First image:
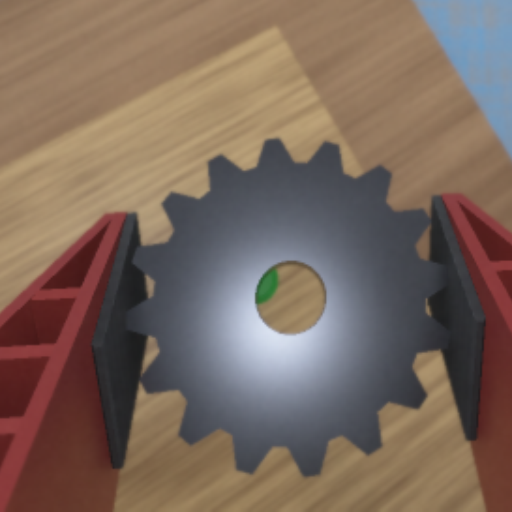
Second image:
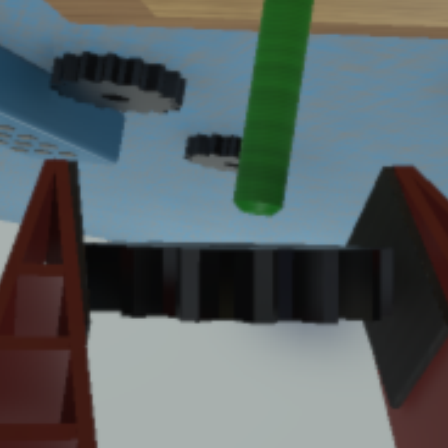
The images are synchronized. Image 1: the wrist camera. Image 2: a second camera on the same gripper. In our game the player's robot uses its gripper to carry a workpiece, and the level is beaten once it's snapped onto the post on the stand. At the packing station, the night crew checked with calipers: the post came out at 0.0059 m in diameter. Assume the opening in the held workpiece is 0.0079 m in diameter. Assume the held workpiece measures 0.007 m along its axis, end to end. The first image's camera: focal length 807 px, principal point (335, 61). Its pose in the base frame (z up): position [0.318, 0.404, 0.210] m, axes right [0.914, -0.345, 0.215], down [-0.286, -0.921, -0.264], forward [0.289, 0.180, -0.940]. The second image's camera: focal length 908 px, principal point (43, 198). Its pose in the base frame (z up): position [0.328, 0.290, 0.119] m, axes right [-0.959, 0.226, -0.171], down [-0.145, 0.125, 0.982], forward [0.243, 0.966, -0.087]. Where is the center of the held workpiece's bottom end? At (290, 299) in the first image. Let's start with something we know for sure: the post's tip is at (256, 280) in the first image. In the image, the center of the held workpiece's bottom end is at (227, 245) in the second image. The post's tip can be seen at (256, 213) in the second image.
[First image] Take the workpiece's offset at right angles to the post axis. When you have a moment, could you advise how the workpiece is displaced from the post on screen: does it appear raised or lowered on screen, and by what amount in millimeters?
Lowered, 2.2 mm

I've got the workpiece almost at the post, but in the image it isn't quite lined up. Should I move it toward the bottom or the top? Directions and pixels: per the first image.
top

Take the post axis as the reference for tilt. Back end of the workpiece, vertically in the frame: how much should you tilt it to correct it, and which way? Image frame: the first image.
2°, down

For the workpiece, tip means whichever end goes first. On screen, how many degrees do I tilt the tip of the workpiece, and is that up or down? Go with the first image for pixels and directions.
2°, up

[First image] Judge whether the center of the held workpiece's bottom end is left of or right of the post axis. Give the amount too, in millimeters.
Right, 3.6 mm

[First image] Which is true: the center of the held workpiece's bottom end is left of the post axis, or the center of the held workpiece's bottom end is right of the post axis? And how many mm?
Right, 3.6 mm

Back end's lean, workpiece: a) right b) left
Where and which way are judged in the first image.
b
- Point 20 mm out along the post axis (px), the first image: (280, 278)
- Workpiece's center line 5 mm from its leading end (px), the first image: (290, 297)
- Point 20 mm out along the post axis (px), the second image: (230, 381)
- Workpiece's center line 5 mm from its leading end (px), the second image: (227, 288)
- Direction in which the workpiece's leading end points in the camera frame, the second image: [0.01, -1.00, 0.03]
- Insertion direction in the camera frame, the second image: [0.17, -0.98, 0.09]
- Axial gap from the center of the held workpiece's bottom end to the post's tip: 4.5 mm
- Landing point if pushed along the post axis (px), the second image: (233, 206)
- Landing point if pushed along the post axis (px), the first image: (285, 298)

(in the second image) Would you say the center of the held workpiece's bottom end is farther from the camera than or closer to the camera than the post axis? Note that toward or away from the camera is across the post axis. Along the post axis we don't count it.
Closer

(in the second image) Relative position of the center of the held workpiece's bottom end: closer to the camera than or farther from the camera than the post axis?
Closer
